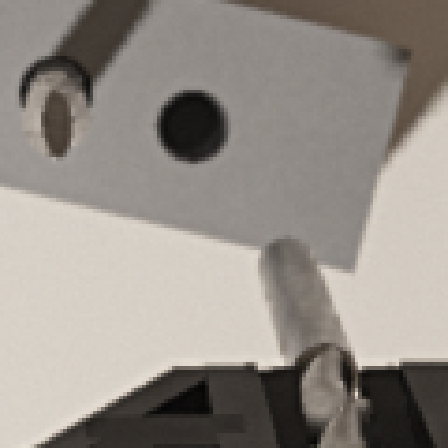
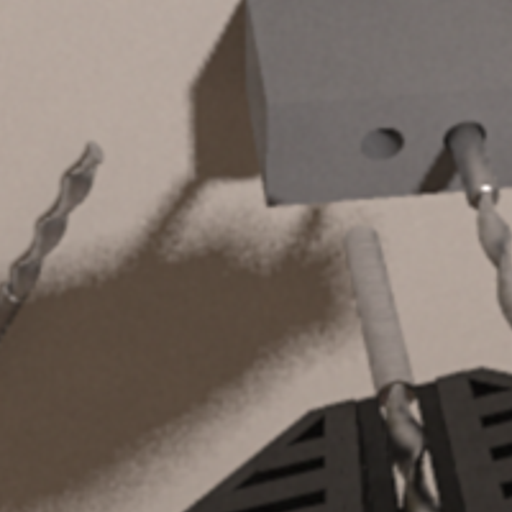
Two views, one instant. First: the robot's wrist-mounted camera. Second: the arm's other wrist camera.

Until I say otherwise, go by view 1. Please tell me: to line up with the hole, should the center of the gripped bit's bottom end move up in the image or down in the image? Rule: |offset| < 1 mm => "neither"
up
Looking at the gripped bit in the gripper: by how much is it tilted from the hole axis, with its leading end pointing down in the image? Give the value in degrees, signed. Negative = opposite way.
-8
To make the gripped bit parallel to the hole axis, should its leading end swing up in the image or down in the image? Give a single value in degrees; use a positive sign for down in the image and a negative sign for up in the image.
8
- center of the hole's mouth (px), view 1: (192, 126)
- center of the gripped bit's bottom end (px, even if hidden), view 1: (286, 265)
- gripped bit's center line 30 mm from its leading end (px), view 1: (333, 403)
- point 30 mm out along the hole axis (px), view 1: (219, 153)
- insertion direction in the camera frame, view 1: [-0.04, -0.07, 1.00]
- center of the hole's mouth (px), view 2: (382, 144)
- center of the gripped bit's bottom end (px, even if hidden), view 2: (360, 238)
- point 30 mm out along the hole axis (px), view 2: (429, 324)
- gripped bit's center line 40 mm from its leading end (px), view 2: (422, 509)
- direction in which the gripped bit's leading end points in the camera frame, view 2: [-0.11, -0.63, 0.77]
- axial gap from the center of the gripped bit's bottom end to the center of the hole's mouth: 22 mm
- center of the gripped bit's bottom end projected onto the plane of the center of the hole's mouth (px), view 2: (330, 108)
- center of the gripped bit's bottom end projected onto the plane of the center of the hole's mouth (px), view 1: (259, 232)
